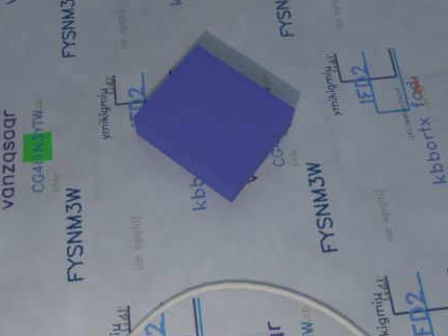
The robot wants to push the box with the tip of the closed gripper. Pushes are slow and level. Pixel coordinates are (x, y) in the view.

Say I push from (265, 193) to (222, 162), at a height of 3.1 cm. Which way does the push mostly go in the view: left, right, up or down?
left

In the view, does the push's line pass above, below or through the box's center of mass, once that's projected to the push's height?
Below it

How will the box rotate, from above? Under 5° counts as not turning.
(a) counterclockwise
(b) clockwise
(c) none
b
